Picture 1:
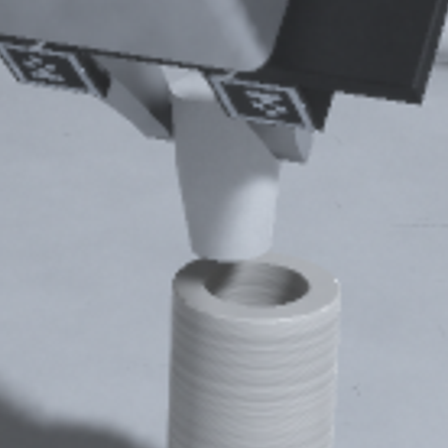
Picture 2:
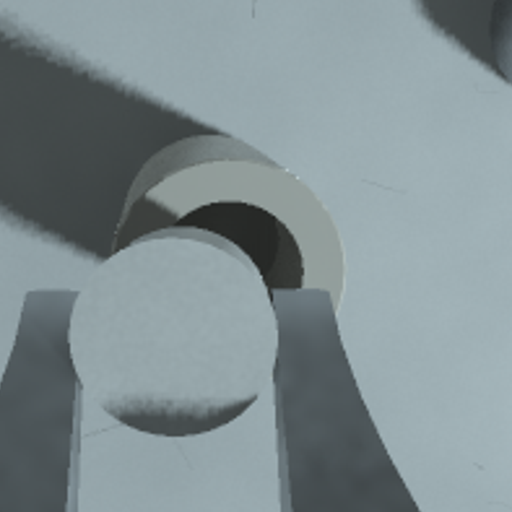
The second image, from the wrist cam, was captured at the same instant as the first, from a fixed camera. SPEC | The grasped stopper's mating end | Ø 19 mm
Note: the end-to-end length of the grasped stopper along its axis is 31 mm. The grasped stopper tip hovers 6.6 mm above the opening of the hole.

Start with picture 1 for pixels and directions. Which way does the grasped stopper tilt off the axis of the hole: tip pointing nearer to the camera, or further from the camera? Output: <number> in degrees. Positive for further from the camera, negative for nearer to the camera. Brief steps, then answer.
If it were straight, the grasped stopper would be seen about 67° from end-on
It's seen about 70° from end-on
Its rear end leans 70 - 67 = 3° further from the camera, so its tip points nearer to the camera
=> -3
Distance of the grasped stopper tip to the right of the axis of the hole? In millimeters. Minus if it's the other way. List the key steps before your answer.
Tip at [230, 246], hole at [256, 284]
Gap along the axis ≈ 6.6 mm
Pushed straight in, it lands at [229, 279]
Its miss has a component of 27.0 px to the left
Scale that way ≈ 5.42 px/mm
Offset = 27.0 / 5.42 = 5.0 mm
=> -5.0
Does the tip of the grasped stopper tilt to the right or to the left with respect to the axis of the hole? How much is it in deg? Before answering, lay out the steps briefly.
Tip at [230, 246]
20 mm back along its center line: [227, 143]
If it were straight, that would be at [234, 145]
The difference has a component of 7.0 px to the left
At about 5.5 px/mm, that's 7.0 / 5.5 = 1.3 mm
Its rear end leans asin(1.3 / 20) = 4° that way, so its tip points to the right
=> right, 4 degrees
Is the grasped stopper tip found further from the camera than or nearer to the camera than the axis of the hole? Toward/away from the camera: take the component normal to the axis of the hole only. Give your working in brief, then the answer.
Tip at [230, 246], hole at [256, 284]
Gap along the axis ≈ 6.6 mm
Pushed straight in, it lands at [229, 279]
Its miss has a component of 3.2 px further from the camera
Scale that way ≈ 2.24 px/mm
Offset = 3.2 / 2.24 = 1.4 mm
=> further
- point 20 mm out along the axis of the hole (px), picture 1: [260, 183]
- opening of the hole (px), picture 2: [228, 274]
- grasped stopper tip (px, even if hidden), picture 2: [190, 288]
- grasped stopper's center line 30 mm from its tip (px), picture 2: [173, 337]
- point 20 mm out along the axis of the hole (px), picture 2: [239, 305]
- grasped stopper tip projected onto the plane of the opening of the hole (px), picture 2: [188, 278]
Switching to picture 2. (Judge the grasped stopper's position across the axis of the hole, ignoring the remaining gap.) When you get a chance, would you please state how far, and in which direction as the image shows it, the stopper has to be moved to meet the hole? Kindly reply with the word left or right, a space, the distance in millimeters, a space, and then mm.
right 5.1 mm
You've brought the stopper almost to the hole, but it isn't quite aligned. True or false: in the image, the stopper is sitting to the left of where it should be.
True
